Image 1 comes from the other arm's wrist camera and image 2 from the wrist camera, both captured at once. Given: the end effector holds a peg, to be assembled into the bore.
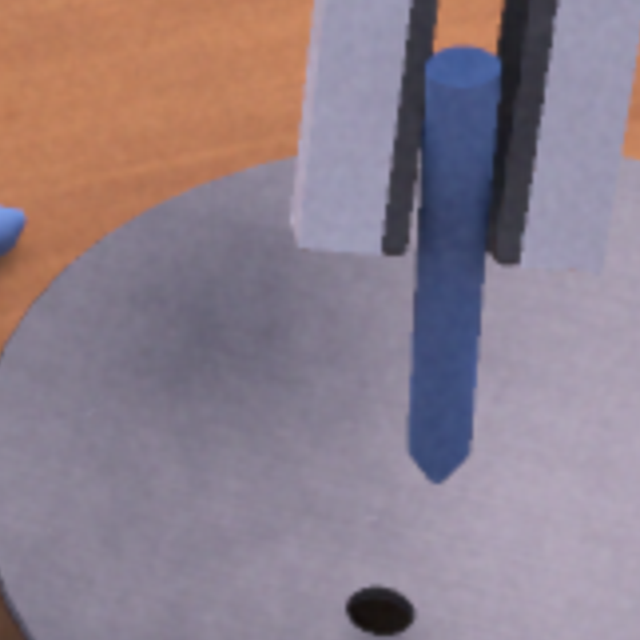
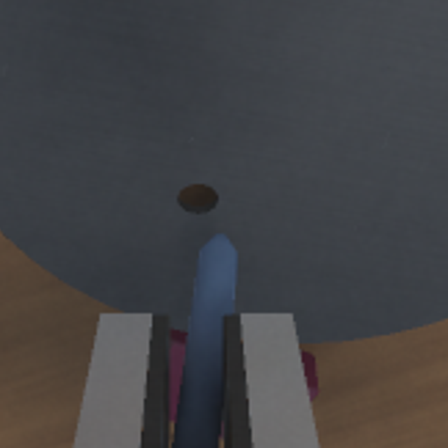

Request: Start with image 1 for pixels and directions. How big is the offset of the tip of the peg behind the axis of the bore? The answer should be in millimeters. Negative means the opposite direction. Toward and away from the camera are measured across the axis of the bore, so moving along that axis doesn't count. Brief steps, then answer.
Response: Image 1: tip at [437, 476], bore at [380, 611]
Image 2: tip at [220, 237], bore at [197, 199]
Let g be the gap along the axis, d the offset away from image 1's camera, and s the offset to the right in image 1
s ≈ 2.5 mm
In image 1 it looks 12.3 mm out along the axis: 0.72 g + 0.69 d - 0.01 s = 12.3
In image 2 it looks 5.2 mm out along the axis: 0.72 g - 0.68 d + 0.11 s = 5.2
Solving: g = 11.9 mm, d = 5.4 mm
Answer: 5.4
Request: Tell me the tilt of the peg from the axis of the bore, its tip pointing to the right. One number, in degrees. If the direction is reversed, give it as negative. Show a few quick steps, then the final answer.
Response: Tip at [437, 476]
30 mm back along its center line: [455, 177]
If it were straight, that would be at [501, 178]
The difference has a component of 44.8 px to the left
At about 13.06 px/mm, that's 44.8 / 13.06 = 3.4 mm
Its back end leans asin(3.4 / 30) = 7° that way, so its tip points to the right
Answer: 7
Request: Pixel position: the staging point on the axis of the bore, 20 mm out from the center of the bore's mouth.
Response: [415, 438]
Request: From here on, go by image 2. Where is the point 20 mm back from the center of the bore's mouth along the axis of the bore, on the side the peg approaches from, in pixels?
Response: [198, 309]
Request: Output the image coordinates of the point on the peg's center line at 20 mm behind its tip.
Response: [205, 362]
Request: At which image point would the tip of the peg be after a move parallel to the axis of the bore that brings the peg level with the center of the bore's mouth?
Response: [219, 175]
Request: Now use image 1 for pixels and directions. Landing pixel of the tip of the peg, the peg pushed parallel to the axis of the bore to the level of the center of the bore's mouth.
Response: [415, 576]
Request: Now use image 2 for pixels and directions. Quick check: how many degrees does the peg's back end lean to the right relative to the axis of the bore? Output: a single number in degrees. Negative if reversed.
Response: -7
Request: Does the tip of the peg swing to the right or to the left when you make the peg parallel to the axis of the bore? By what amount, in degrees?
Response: 7° left
